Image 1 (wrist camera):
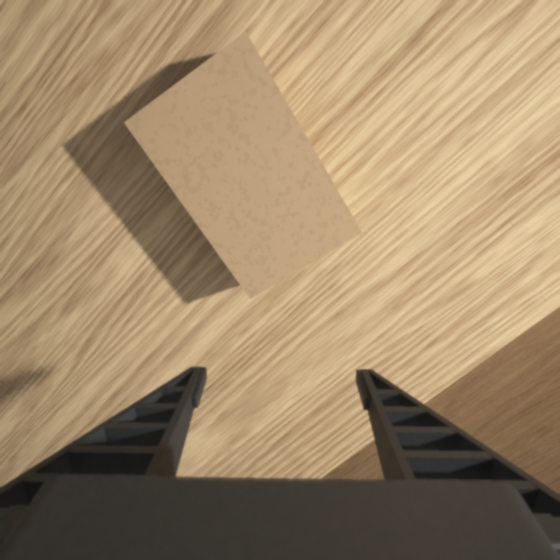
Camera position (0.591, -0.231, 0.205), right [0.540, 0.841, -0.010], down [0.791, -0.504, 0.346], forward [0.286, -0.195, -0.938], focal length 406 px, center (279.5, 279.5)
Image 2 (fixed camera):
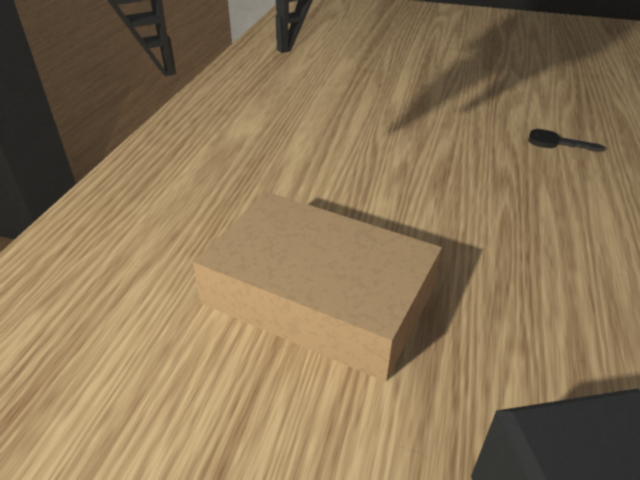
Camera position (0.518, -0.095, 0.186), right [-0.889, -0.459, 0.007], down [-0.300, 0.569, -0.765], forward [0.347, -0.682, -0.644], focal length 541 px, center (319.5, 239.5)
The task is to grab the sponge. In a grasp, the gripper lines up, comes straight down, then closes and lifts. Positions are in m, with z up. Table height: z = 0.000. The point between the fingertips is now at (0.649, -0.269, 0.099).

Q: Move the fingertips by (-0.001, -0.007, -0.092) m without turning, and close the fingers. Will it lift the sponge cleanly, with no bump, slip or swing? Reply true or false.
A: false
